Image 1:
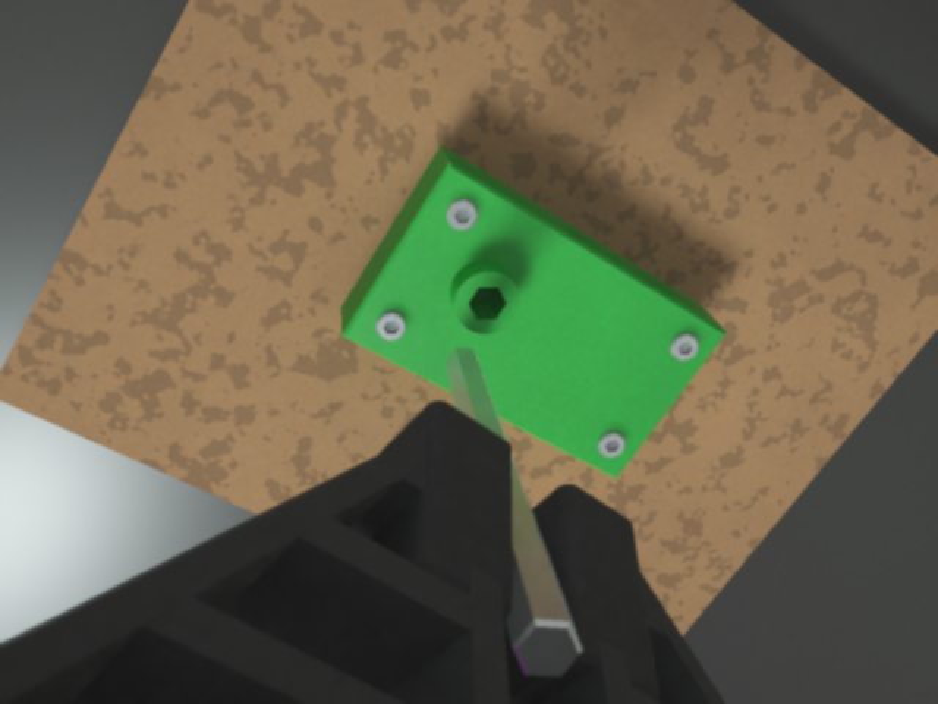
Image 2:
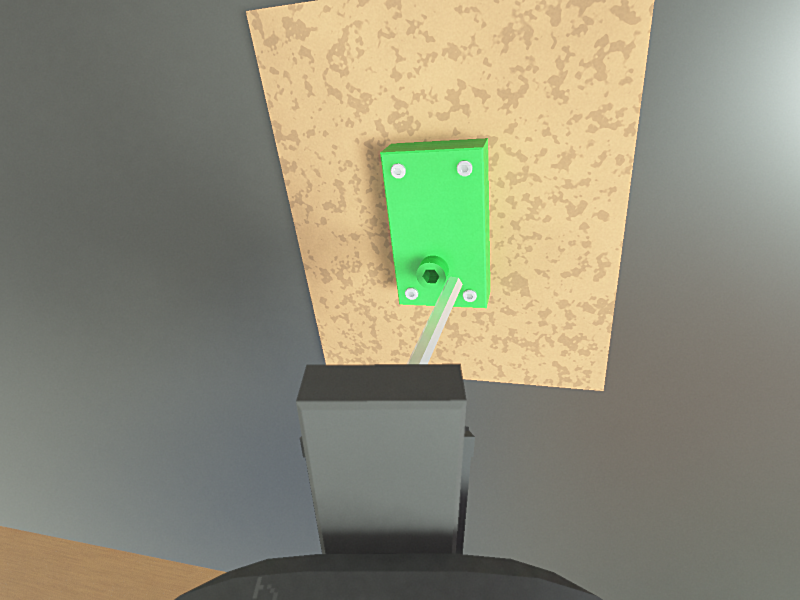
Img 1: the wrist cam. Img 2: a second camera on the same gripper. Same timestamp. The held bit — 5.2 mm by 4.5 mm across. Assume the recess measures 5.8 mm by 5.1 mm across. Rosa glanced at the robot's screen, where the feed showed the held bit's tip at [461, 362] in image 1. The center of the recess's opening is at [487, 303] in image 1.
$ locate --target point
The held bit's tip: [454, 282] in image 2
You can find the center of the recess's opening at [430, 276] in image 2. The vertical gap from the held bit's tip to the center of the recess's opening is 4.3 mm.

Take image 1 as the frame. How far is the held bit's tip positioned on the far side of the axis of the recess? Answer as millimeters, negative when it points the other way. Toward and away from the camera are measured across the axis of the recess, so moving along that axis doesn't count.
5.6
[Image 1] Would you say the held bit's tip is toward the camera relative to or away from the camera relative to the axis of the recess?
Away
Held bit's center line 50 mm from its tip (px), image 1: [503, 500]
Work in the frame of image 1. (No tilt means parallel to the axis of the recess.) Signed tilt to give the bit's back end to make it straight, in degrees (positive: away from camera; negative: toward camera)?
+9°
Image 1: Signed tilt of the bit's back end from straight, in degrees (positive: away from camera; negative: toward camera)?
-9°
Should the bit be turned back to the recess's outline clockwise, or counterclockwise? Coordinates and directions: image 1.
counterclockwise
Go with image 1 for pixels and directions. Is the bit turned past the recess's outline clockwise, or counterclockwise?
clockwise
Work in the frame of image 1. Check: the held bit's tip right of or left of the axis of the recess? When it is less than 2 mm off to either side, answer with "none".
Left
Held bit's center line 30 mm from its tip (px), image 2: [425, 344]
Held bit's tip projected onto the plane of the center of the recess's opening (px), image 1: [458, 350]
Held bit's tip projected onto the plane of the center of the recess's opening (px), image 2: [456, 276]
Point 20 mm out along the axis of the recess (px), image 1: [510, 357]
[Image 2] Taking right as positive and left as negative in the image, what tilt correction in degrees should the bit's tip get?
-3°
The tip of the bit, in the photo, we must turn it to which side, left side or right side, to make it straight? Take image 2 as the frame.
left
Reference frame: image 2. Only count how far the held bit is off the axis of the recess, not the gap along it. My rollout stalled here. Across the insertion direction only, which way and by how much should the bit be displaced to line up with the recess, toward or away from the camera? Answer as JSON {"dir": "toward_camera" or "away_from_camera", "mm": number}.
{"dir": "away_from_camera", "mm": 3.6}
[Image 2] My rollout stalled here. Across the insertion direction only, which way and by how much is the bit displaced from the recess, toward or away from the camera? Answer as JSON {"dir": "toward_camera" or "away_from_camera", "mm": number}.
{"dir": "toward_camera", "mm": 3.6}
